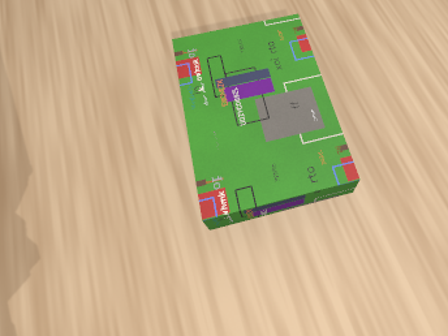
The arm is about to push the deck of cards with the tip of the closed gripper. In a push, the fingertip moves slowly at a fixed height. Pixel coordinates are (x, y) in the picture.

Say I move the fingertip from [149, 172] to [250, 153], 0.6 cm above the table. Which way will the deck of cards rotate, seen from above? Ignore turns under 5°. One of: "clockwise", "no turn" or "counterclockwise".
counterclockwise
